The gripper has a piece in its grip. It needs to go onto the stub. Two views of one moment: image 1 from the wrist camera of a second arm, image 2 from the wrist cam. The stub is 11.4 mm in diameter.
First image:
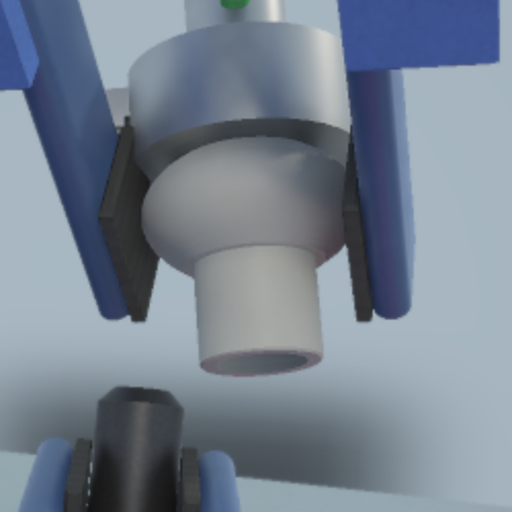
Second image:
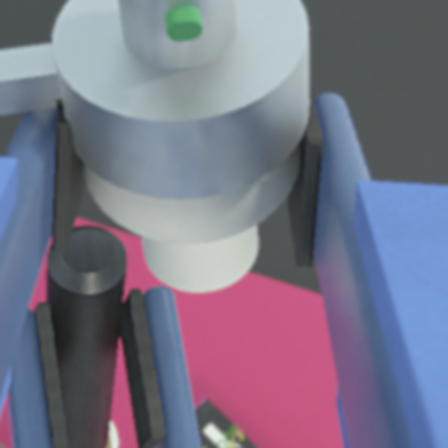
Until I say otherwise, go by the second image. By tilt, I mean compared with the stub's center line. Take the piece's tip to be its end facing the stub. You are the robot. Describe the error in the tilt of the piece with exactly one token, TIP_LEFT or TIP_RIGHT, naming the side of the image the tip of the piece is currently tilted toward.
TIP_RIGHT
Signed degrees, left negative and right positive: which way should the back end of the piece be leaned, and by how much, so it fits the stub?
+10°
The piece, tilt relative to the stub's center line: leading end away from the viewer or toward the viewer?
toward
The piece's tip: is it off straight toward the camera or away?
Toward, by 4°.
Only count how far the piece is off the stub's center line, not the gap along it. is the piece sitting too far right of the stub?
yes
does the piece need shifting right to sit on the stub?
no
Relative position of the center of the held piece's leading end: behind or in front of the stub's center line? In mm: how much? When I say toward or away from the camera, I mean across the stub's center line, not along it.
0 mm
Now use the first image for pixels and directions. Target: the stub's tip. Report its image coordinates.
(142, 389)
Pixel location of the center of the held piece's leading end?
(261, 363)
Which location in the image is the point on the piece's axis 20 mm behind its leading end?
(250, 212)
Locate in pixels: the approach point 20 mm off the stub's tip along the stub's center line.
(155, 237)
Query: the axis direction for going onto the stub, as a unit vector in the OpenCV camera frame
[-0.09, 0.99, -0.12]
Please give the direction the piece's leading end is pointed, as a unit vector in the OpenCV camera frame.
[0.05, 0.97, -0.24]
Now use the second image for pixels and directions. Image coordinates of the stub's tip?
(87, 250)
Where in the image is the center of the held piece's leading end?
(200, 246)
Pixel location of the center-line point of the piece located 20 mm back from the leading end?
(191, 145)
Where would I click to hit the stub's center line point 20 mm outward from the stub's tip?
(94, 161)
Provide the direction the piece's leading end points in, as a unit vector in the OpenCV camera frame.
[0.07, 0.76, 0.64]
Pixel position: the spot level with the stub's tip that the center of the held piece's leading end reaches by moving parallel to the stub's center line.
(197, 264)
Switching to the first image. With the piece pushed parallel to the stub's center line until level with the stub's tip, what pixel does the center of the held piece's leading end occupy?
(259, 397)
